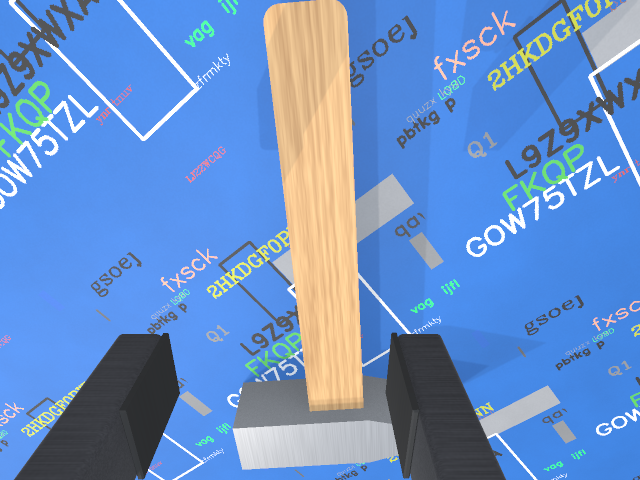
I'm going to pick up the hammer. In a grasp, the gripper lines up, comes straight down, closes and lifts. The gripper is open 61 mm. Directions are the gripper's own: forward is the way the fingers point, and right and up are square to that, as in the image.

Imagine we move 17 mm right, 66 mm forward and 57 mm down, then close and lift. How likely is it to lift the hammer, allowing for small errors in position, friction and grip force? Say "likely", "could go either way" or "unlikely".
likely

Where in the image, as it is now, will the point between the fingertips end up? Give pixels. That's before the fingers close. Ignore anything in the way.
[329, 359]
